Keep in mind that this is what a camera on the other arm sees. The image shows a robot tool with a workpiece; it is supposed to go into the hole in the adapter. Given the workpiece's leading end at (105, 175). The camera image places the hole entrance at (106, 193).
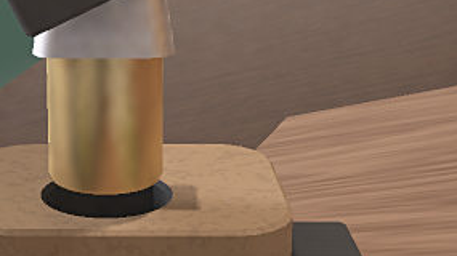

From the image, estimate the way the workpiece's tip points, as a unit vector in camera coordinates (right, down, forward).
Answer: [0.02, 0.97, 0.23]
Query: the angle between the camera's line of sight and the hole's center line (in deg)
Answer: 69°
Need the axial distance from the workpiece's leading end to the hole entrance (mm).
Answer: 4 mm
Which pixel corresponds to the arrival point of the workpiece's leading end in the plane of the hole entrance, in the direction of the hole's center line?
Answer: (106, 205)
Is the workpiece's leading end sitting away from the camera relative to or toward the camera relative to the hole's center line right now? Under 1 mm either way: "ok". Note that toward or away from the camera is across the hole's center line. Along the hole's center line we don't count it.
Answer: toward
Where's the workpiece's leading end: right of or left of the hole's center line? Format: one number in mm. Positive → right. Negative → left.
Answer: 0
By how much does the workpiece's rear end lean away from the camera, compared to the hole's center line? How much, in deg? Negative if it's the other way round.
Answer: 0
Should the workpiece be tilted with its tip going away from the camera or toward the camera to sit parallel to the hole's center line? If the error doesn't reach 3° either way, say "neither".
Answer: neither
